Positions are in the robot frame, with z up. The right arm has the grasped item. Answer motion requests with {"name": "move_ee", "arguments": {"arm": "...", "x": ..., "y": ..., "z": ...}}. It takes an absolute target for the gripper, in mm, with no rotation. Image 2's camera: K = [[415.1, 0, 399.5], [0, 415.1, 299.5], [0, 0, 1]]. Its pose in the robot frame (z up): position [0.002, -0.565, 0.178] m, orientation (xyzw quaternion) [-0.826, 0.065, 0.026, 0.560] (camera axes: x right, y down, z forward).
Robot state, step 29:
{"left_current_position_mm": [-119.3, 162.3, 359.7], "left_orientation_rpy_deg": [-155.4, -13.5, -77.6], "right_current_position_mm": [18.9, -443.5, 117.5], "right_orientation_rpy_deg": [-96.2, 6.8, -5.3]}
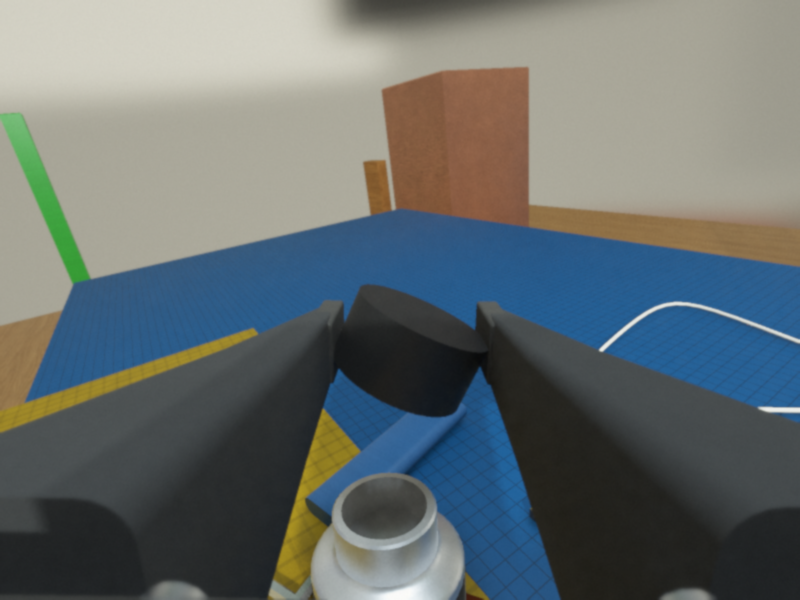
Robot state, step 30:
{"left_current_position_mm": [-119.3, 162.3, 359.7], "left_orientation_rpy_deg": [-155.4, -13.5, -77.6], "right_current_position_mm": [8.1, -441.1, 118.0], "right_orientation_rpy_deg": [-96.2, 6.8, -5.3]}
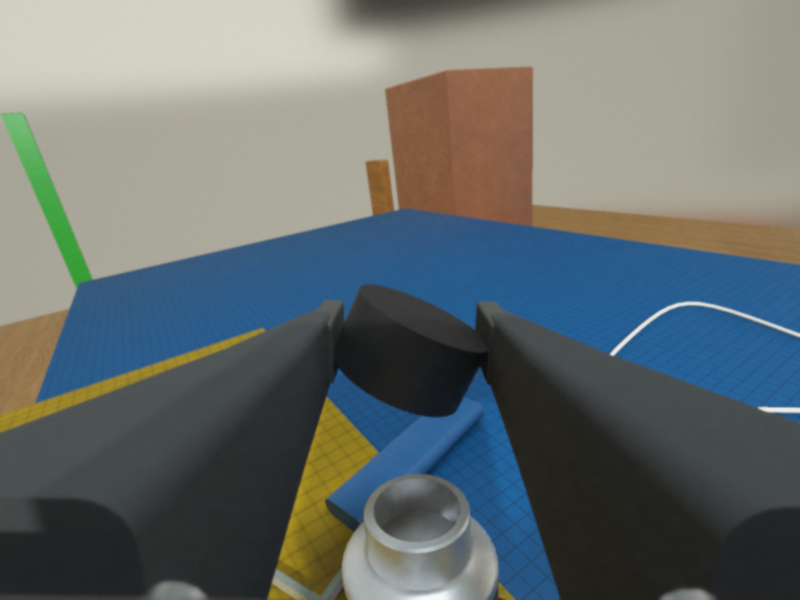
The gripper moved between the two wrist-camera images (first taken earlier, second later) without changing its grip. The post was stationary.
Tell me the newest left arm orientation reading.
[-155.4, -13.5, -77.6]

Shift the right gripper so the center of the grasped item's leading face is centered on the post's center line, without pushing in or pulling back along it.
{"name": "move_ee", "arguments": {"arm": "right", "x": 12.2, "y": -439.5, "z": 117.5}}

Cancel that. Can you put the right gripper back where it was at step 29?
{"name": "move_ee", "arguments": {"arm": "right", "x": 18.9, "y": -443.5, "z": 117.5}}
